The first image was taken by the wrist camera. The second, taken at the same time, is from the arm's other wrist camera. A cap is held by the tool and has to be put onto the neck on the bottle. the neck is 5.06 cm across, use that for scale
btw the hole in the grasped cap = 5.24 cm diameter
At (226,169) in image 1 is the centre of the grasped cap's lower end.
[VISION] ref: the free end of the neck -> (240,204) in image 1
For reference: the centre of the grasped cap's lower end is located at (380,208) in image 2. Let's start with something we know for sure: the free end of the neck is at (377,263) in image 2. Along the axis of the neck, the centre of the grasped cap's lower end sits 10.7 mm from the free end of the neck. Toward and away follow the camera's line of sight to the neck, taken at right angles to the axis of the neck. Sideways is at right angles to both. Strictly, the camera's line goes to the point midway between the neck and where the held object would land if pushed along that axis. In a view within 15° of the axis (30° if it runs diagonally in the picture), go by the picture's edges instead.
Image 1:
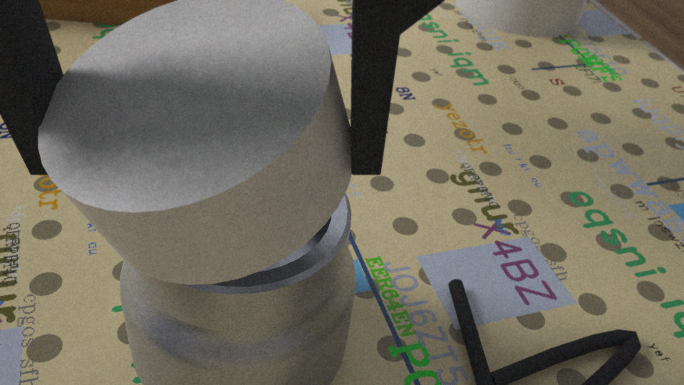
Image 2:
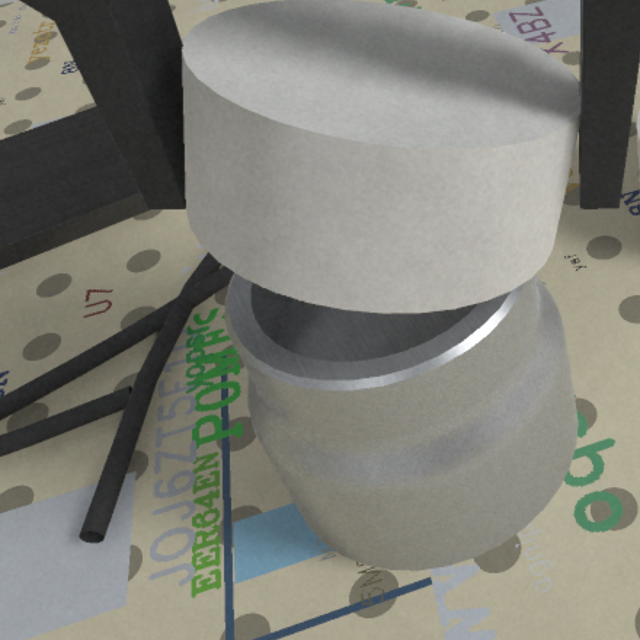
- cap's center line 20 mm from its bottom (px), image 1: (191,103)
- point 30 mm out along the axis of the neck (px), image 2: (325,111)
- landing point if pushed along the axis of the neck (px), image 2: (395,258)
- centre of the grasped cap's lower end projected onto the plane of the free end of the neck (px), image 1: (227,206)
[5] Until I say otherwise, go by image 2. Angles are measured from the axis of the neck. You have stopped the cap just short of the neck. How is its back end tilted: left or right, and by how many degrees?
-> Right, 19.9°
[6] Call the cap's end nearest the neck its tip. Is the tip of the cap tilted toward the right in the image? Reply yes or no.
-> no
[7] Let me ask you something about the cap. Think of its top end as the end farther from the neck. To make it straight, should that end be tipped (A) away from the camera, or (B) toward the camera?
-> B
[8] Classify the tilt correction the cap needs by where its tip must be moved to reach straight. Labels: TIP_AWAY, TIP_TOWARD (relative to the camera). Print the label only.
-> TIP_AWAY
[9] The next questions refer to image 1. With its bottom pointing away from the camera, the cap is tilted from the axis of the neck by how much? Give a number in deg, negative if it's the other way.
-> 9.7
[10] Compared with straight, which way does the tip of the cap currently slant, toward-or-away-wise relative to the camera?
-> Away from the camera
